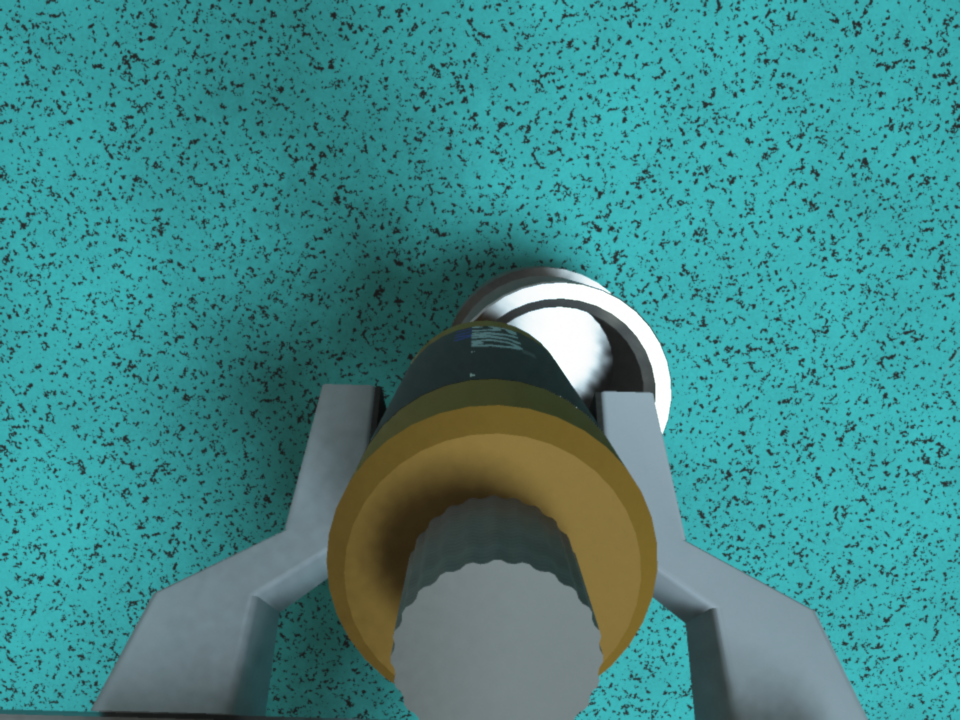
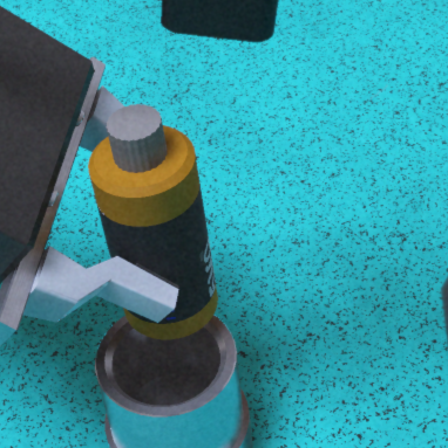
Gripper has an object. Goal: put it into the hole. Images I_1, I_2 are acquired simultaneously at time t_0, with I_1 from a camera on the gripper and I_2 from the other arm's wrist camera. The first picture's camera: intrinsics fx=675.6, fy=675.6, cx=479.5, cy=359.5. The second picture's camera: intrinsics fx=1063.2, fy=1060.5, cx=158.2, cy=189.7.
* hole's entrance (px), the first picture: [557, 396]
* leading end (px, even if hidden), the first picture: [484, 400]
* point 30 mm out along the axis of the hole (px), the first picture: [579, 437]
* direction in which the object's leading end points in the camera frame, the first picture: [-0.01, -0.18, 0.98]
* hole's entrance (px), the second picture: [165, 355]
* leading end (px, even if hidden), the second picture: [171, 305]
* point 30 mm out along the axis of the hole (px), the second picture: [154, 294]
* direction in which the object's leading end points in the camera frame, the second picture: [0.14, 0.71, 0.69]
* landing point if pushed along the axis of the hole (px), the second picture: [174, 320]
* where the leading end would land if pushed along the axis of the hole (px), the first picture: [483, 392]
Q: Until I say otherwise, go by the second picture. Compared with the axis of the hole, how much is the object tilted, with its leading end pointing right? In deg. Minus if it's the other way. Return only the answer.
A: 1
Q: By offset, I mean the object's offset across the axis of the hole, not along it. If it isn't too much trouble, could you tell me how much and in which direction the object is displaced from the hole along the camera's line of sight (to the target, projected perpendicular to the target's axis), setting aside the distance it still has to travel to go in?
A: 13.8 mm away from the camera
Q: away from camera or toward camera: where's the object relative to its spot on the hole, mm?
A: away from camera, 13.8 mm
